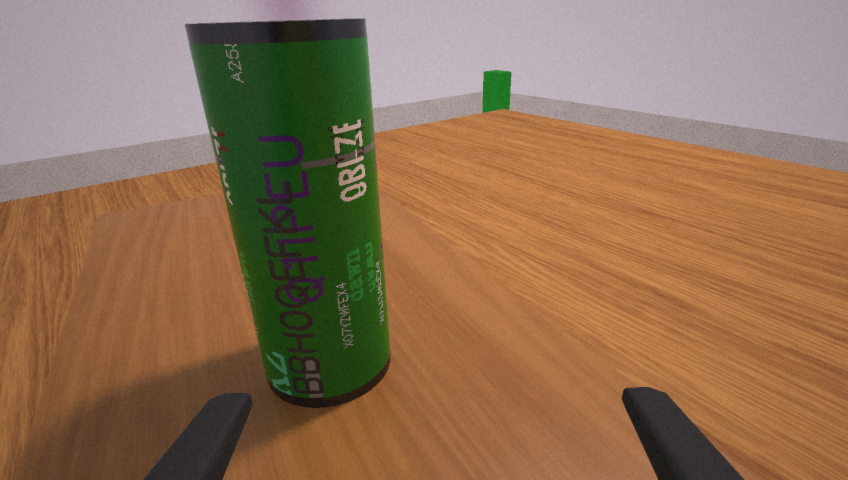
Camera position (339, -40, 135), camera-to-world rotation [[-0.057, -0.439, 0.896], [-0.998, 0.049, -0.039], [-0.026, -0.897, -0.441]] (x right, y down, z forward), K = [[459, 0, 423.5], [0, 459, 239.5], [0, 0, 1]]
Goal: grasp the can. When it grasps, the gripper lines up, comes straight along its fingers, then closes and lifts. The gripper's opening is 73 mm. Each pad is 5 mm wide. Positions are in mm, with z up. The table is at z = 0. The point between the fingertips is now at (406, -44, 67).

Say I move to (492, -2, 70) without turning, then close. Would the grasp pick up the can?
Yes

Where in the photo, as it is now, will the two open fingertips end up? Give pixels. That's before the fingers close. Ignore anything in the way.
(199, 221) and (401, 217)

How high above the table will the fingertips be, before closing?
70 mm

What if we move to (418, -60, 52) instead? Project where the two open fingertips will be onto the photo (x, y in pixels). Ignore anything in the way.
(348, 404) and (656, 400)

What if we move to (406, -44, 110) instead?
(199, 196) and (668, 186)
